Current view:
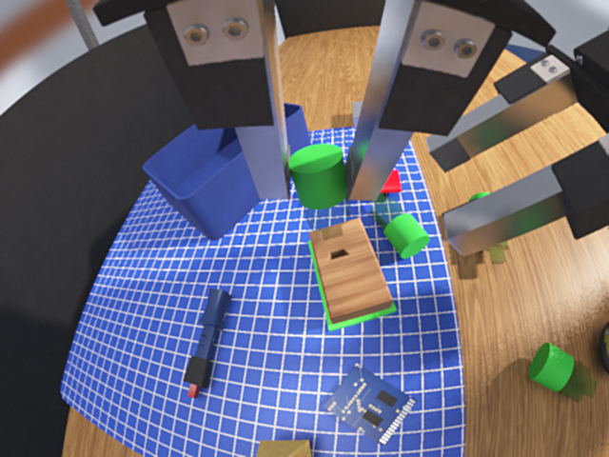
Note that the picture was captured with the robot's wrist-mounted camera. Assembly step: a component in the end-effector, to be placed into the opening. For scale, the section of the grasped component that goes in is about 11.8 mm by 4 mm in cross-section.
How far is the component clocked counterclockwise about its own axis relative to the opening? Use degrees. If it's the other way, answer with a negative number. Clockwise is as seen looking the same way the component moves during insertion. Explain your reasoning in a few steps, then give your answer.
Across its tip, its midline runs from [324, 238] to [341, 233]
Matched to the opening, that would run from [324, 238] to [341, 233]
So it's rolled about 0°
=> 0
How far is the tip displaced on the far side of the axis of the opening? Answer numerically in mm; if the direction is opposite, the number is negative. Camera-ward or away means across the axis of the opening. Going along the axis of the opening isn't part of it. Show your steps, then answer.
Tip at [332, 235], opening at [337, 253]
Gap along the axis ≈ 19.8 mm
Pushed straight in, it lands at [336, 253]
Its miss has a component of 0.3 px away from the camera
Scale that way ≈ 1.28 px/mm
Offset = 0.3 / 1.28 = 0.2 mm
=> +0.2
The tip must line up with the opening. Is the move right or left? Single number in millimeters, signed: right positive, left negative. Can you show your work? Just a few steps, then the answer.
Tip at [332, 235], opening at [337, 253]
Gap along the axis ≈ 19.8 mm
Pushed straight in, it lands at [336, 253]
Its miss has a component of 0.5 px left
Scale that way ≈ 1.53 px/mm
Offset = 0.5 / 1.53 = 0.3 mm
=> +0.3
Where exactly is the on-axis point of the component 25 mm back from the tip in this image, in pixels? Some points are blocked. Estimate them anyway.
[326, 207]
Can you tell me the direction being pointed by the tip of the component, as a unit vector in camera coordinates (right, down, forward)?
[0.21, 0.61, 0.76]
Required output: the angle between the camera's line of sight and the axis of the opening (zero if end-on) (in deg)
33
